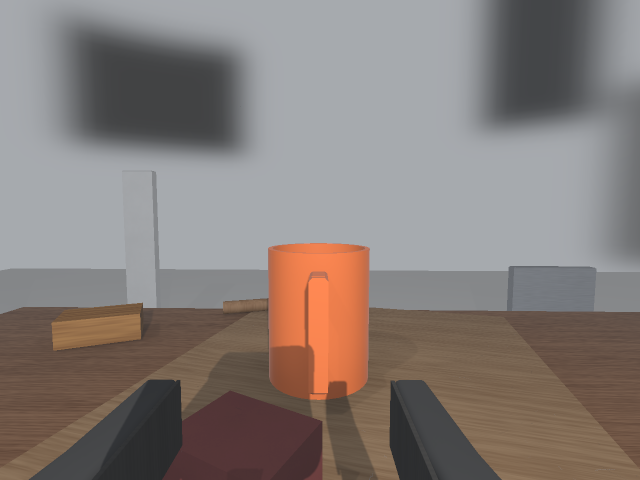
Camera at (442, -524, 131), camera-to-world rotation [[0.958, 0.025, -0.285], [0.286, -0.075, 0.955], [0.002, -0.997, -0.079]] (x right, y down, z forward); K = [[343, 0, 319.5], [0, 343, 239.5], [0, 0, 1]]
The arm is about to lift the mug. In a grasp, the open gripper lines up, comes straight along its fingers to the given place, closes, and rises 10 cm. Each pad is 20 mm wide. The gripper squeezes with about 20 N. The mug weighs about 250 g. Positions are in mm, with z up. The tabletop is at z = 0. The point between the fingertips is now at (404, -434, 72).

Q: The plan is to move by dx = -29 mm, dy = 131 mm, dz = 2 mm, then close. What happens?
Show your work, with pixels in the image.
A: Open fingertips: (274, 296) and (364, 297)
Their height above the table: 74 mm
Way in: clear.
The fingers overlap it by 27 mm from their tips.
Width at the pads: 11 mm
Once gripped, the pads press on it head-on.
Weight: about 250 g
Center of mass: (318, 322)
The pads can hold that.
Answer: It's held firmly, and lifts cleanly.

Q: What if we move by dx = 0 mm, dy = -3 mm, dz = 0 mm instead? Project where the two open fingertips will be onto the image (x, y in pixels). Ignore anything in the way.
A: (174, 418) and (388, 419)

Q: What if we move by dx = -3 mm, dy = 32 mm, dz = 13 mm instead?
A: (228, 333) and (388, 333)

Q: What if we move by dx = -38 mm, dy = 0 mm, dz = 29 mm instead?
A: (80, 308) and (272, 308)
